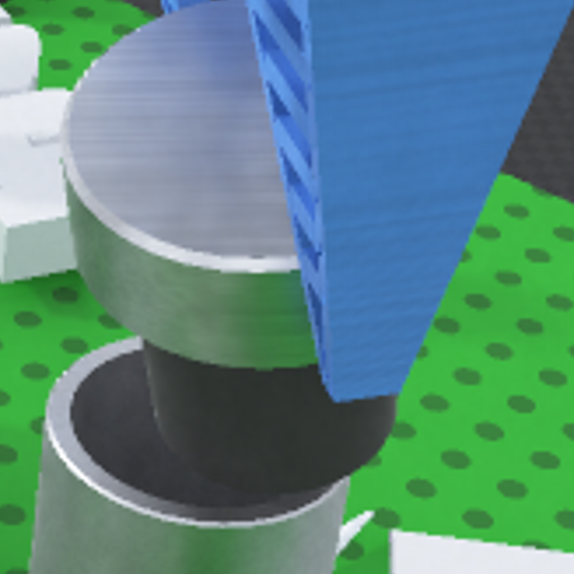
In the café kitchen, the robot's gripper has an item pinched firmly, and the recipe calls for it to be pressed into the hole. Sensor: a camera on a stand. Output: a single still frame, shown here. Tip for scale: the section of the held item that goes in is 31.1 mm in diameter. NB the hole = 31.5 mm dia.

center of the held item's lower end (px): (274,399)
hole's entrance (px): (200,423)
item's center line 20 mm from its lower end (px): (269,284)
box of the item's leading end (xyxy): [154, 311, 396, 493]
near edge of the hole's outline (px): (186,504)
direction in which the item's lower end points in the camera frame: [0.14, 0.73, 0.67]
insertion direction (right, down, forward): [-0.05, 0.85, 0.52]
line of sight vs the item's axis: 40.6°
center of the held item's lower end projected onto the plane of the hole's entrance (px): (270,426)
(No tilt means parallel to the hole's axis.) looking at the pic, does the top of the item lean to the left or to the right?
left
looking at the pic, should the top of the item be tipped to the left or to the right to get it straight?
right
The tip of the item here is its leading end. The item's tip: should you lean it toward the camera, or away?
toward
